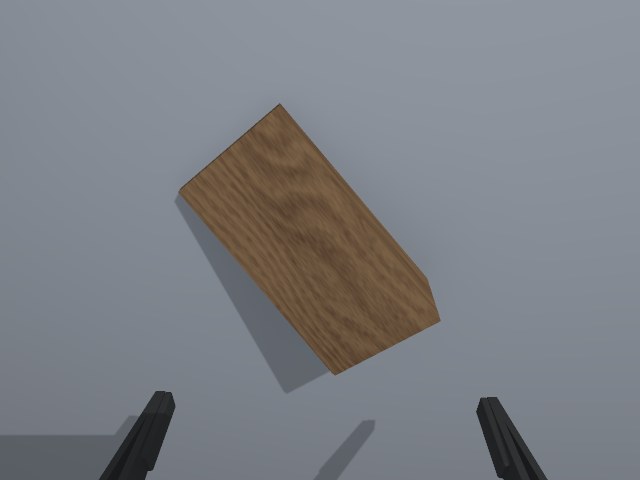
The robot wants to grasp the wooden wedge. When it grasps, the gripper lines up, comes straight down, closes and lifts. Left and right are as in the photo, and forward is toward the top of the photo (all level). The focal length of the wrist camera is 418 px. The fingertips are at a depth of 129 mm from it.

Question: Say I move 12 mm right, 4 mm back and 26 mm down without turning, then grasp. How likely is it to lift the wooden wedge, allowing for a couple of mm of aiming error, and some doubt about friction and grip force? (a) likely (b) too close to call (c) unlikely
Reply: c

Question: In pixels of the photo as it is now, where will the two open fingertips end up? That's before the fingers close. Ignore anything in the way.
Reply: (232, 346) and (488, 350)
